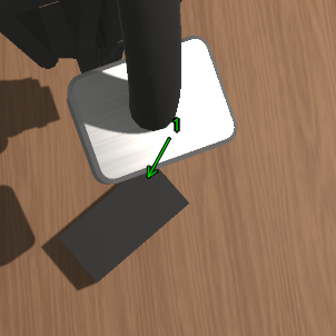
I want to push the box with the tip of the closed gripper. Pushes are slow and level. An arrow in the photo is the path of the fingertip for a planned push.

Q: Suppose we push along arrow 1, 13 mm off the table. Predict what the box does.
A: It slides along with almost no turn.
